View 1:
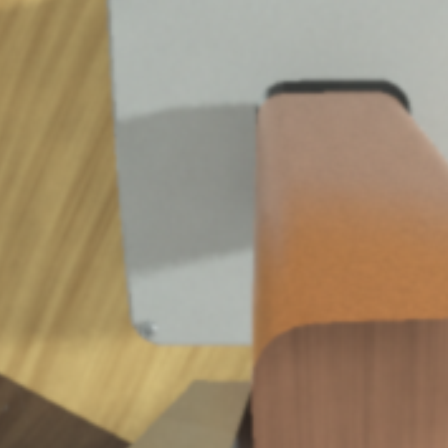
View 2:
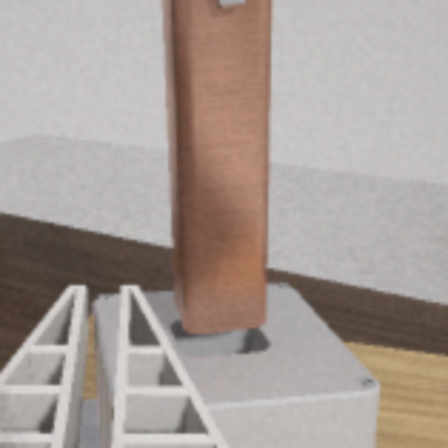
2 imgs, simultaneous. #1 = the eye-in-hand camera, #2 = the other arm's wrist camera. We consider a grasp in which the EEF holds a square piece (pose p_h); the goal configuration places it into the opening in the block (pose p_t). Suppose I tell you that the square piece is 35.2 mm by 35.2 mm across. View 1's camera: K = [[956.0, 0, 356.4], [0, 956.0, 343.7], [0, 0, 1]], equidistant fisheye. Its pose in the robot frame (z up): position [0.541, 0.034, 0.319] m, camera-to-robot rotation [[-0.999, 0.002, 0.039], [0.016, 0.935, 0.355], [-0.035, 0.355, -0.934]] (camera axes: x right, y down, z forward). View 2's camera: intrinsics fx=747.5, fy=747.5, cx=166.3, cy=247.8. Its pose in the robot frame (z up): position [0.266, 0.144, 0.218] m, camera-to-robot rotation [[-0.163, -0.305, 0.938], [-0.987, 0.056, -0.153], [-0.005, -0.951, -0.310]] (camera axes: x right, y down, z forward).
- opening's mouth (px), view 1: (333, 156)
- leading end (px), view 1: (331, 165)
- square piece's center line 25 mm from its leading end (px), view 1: (339, 191)
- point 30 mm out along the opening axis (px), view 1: (325, 179)
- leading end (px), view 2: (219, 309)
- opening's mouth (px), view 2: (218, 334)
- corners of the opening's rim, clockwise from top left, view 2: (167, 320), (250, 314), (275, 351), (182, 358)
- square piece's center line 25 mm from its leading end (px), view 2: (218, 257)
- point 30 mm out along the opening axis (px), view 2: (220, 269)
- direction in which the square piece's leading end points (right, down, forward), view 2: [0.04, 0.90, 0.44]
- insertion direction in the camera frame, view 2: [0.01, 0.95, 0.31]
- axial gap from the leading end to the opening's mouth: 11.9 mm
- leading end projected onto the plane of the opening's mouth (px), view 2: (218, 335)
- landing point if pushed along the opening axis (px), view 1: (334, 156)
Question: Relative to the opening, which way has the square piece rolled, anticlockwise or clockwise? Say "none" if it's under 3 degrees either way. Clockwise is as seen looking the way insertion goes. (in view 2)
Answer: none
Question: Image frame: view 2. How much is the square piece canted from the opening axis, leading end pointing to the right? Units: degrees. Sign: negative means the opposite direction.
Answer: 2
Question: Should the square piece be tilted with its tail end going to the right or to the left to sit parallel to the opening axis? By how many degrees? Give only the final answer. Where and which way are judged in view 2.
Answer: 2 degrees right
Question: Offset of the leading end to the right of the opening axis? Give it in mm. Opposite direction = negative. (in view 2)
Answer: -0.1
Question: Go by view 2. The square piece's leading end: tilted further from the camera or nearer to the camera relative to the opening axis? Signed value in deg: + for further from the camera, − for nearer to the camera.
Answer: 8
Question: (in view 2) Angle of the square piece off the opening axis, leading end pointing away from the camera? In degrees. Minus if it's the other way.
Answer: 8
